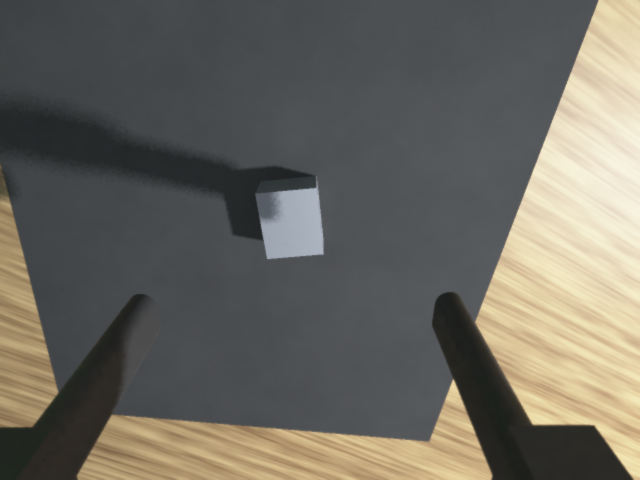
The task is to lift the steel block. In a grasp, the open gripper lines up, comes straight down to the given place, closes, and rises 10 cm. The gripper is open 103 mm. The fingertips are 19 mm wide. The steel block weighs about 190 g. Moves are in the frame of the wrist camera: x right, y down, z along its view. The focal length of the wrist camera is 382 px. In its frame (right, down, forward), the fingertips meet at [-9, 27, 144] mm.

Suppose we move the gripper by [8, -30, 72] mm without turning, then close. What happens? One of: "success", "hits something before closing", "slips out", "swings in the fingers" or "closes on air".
success
